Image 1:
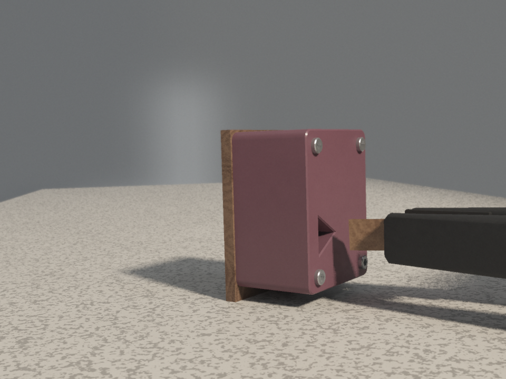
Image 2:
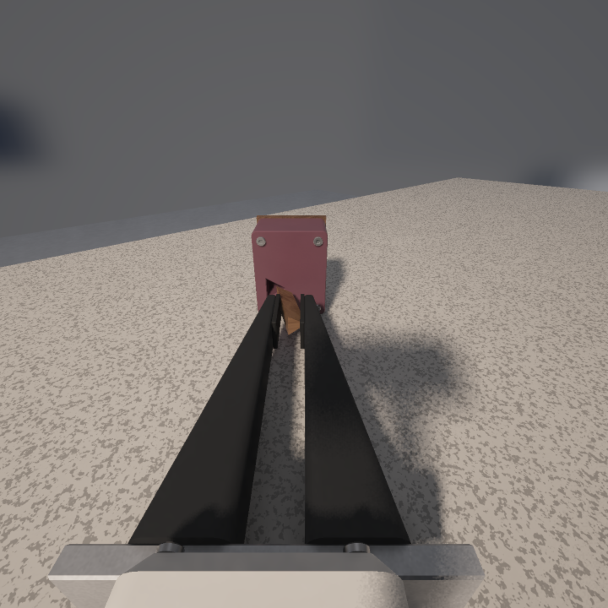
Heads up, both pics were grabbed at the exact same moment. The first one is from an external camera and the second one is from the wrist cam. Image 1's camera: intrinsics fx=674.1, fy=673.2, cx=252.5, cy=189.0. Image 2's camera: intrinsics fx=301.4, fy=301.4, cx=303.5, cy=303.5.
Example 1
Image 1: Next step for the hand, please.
Swing the held triangular peg's rear end 3° down in the image and 13° toward the camera, pivoting on its tip. Shift the held triangular peg 1.0 mm down in the image and 6.1 mm toward the camera. Then slide it straight in.
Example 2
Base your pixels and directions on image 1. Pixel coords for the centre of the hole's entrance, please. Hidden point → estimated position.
(324, 234)
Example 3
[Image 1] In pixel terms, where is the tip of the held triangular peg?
(351, 233)
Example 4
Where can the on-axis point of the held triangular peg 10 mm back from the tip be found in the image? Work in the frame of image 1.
(380, 233)
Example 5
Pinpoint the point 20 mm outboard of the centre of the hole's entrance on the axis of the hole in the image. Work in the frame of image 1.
(379, 238)
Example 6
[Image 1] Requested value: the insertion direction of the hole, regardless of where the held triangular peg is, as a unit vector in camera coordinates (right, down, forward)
[-0.82, -0.01, 0.58]
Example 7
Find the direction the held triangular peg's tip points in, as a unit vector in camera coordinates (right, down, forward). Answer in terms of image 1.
[-0.93, 0.03, 0.38]
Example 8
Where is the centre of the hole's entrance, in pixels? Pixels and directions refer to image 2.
(272, 288)
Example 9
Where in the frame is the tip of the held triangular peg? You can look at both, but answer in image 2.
(282, 293)
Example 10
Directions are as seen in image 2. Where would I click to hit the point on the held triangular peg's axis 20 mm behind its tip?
(288, 309)
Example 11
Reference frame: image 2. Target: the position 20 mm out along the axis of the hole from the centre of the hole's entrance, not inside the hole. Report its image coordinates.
(269, 304)
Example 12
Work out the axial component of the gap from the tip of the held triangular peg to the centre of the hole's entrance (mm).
6.9 mm
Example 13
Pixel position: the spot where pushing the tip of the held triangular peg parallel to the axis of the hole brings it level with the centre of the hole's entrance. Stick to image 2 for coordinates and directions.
(282, 288)
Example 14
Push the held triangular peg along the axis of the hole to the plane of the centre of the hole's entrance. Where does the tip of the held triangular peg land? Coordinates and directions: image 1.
(333, 232)
